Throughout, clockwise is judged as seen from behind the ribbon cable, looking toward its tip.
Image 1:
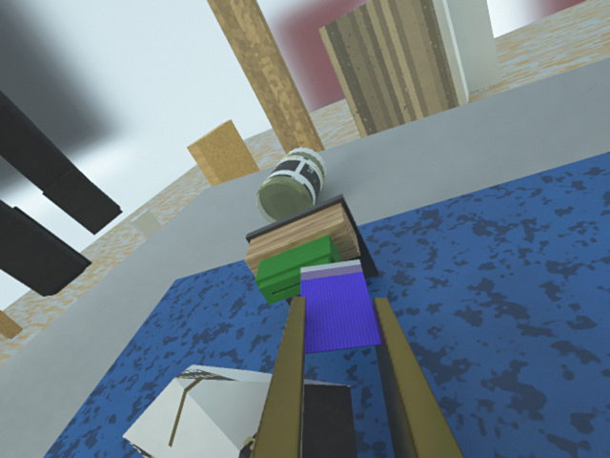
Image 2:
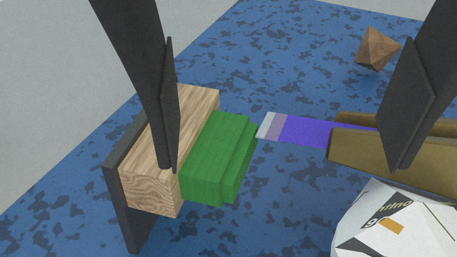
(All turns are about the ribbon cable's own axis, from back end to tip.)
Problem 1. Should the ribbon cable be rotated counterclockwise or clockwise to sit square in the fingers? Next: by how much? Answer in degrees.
9° clockwise
